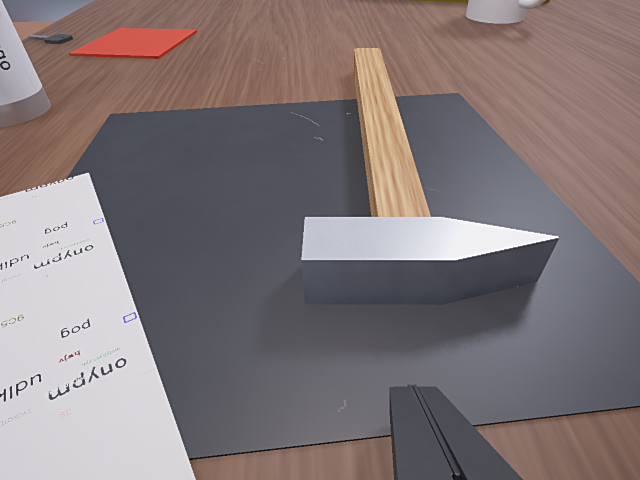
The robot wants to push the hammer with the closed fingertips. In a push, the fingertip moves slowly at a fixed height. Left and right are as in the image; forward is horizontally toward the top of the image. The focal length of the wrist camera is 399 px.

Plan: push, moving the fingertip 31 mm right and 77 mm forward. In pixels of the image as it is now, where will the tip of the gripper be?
(450, 233)

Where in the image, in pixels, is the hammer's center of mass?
(396, 229)

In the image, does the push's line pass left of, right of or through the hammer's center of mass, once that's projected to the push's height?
Right of it

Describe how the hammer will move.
It slides, and turns counterclockwise by about 20° (seen from above).

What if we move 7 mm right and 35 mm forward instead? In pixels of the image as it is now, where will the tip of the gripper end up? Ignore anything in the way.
(413, 308)

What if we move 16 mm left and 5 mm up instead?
(361, 389)
